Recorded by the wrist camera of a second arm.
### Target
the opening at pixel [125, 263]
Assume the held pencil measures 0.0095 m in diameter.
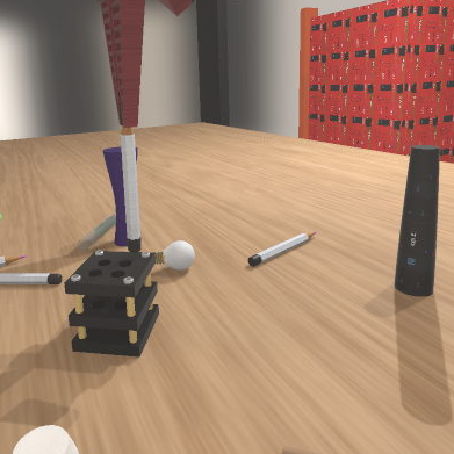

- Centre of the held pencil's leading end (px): x=134, y=250
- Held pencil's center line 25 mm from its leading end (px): x=132, y=218
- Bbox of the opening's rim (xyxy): [118, 260, 132, 266]
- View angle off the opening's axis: 65°
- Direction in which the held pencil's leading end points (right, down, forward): [0.02, 0.96, 0.27]
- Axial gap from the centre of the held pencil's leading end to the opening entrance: 5 mm
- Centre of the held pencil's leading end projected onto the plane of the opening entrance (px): x=135, y=256
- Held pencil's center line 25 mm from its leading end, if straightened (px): x=132, y=217
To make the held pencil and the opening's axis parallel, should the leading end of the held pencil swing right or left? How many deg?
1° right
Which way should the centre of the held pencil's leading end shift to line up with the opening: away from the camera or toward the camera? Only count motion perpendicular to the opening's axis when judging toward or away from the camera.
Toward
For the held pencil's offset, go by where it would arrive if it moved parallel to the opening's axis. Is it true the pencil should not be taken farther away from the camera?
Yes
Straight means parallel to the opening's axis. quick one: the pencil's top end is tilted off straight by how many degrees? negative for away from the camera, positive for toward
+3°
